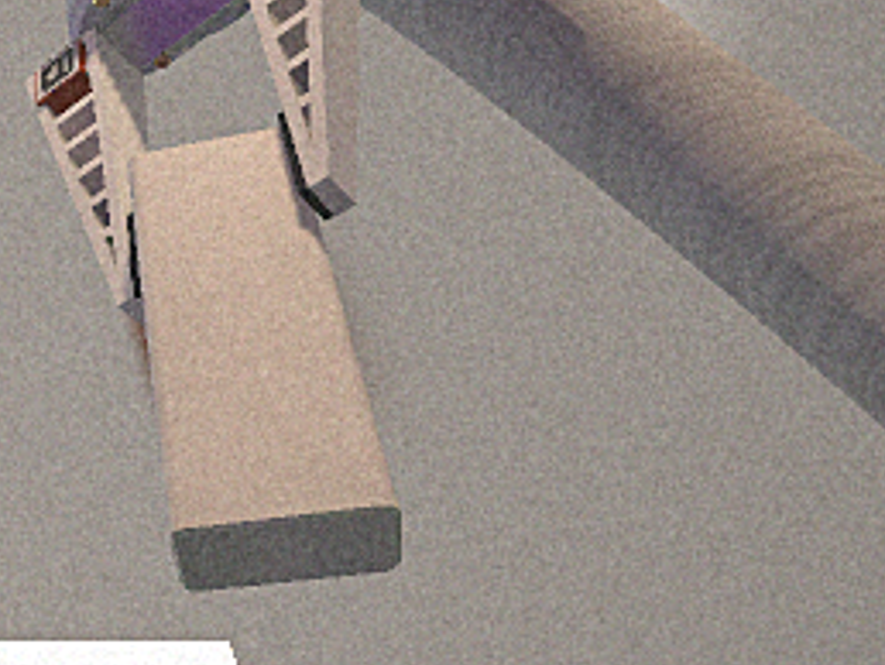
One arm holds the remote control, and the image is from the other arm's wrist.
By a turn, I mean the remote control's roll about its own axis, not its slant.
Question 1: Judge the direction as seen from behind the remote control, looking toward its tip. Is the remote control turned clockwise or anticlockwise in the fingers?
anticlockwise
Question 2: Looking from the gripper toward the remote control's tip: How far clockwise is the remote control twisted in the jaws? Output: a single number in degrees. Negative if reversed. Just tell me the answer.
-29
